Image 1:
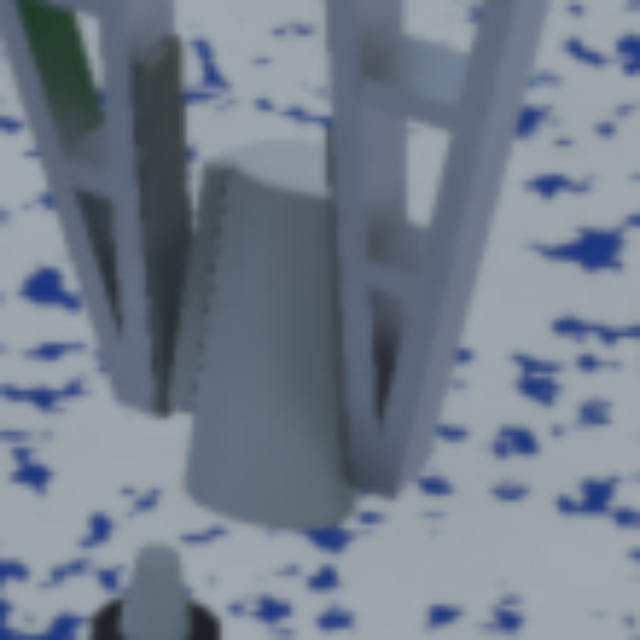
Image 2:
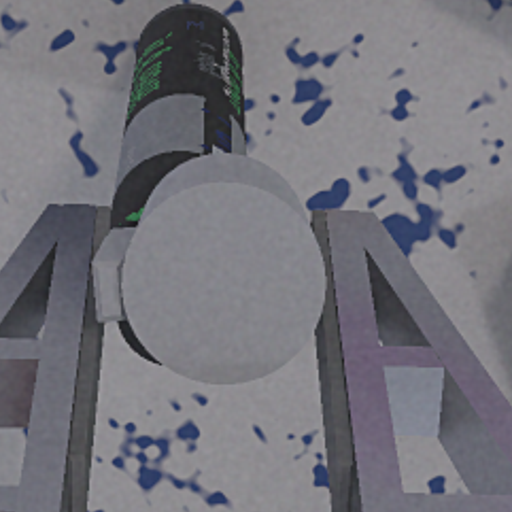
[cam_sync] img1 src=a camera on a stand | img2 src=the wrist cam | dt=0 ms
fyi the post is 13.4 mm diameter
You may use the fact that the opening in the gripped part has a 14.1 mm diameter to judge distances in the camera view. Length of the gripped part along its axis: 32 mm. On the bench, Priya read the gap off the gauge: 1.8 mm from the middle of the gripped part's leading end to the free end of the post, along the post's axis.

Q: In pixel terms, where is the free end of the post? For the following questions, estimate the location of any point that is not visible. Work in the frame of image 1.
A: [158, 555]
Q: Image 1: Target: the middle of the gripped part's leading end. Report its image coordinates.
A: [269, 498]
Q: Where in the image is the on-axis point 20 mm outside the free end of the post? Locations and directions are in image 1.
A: [164, 364]
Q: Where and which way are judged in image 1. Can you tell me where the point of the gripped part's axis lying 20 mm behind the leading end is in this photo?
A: [300, 292]
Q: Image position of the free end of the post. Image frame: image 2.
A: [173, 341]
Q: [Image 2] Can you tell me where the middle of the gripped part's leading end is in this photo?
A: [223, 236]
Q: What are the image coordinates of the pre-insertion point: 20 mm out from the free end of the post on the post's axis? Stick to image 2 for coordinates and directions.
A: [168, 428]
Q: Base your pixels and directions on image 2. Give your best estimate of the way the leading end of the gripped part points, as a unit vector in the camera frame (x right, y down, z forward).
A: [0.01, -0.09, 1.00]
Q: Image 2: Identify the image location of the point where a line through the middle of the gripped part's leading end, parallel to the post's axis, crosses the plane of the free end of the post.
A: [223, 230]
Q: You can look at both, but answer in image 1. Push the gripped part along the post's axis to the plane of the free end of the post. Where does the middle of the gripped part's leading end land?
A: [268, 515]
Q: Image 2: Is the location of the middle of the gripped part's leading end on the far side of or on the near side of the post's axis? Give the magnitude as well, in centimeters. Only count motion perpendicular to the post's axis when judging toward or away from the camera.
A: 1.17 cm to the near side
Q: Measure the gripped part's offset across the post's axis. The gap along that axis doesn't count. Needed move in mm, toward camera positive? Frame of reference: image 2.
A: -11.7 mm
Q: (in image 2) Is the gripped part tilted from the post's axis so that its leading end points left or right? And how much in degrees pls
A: 1° right
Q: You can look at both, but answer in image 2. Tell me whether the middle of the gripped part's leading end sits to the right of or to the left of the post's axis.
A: right
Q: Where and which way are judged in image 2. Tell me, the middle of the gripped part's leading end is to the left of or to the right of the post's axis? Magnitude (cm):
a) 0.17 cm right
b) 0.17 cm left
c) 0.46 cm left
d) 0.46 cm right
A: d
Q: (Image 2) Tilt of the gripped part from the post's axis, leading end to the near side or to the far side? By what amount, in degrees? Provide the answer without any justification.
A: 13° to the far side
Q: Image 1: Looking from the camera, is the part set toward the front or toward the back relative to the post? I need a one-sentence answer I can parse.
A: It is set toward the back.
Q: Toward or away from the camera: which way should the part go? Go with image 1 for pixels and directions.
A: Toward the camera
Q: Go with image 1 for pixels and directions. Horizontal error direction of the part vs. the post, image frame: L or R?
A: R
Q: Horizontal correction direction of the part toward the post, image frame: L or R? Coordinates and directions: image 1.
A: L
